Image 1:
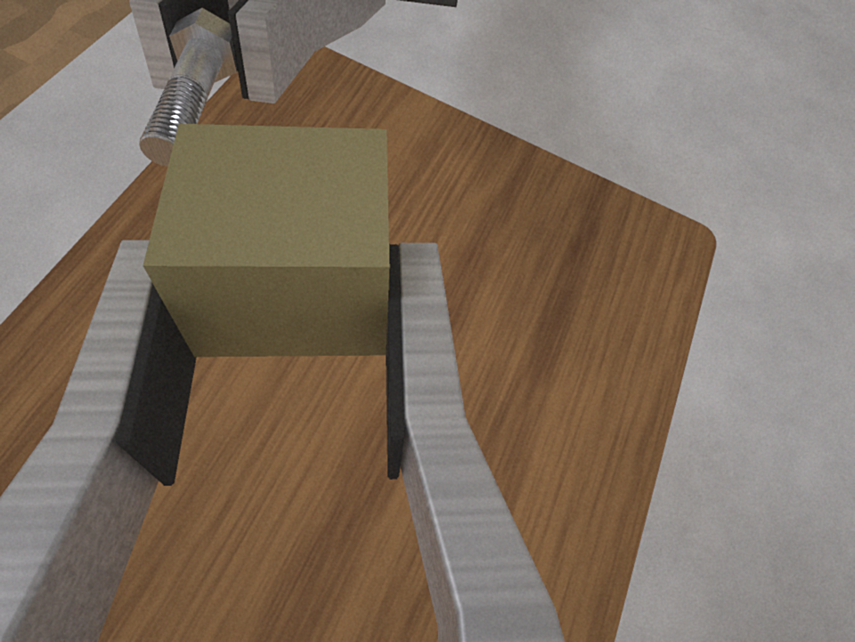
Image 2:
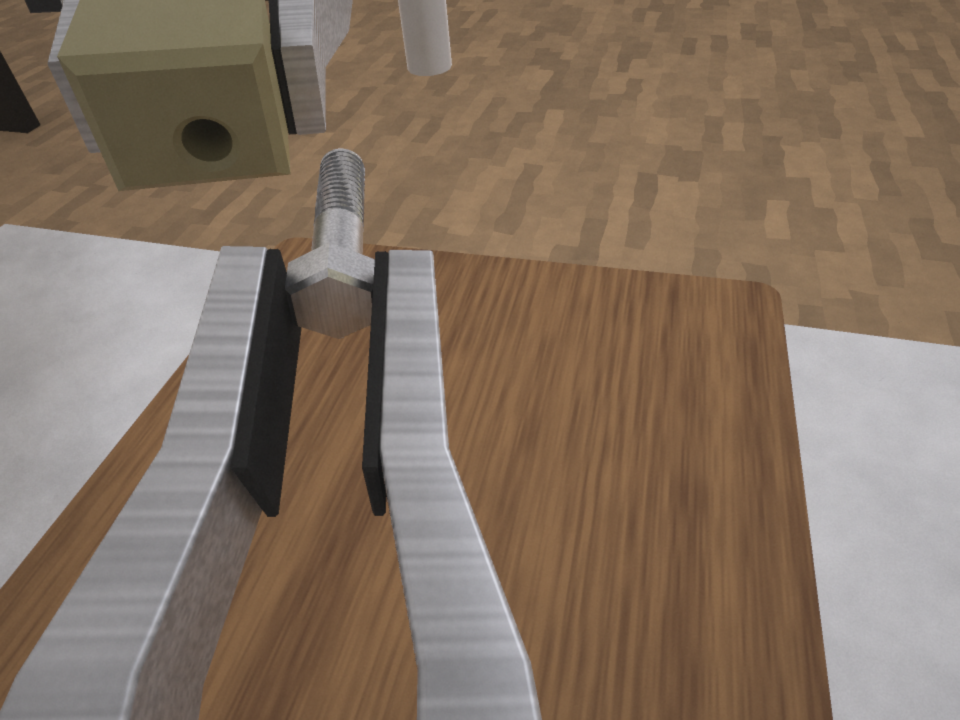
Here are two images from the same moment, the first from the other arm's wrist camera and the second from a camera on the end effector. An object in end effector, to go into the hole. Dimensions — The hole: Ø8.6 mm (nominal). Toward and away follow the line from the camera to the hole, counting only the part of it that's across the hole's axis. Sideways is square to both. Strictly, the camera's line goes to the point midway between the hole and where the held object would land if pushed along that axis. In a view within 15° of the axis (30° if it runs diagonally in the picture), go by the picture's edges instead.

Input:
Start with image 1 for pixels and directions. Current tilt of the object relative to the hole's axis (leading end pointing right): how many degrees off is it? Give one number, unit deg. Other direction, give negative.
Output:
-7
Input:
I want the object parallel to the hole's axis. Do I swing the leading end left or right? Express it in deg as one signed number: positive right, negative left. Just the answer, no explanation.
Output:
7
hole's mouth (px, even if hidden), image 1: (282, 189)
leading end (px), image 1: (160, 152)
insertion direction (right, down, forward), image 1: [0.05, 0.85, -0.52]
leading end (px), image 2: (342, 167)
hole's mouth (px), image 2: (207, 144)
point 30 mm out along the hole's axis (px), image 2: (199, 253)
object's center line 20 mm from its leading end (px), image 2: (338, 239)
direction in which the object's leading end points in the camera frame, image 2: [-0.10, -0.75, 0.65]
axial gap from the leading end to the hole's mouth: 9.7 mm
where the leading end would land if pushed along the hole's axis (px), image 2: (337, 137)
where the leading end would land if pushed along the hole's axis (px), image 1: (150, 190)
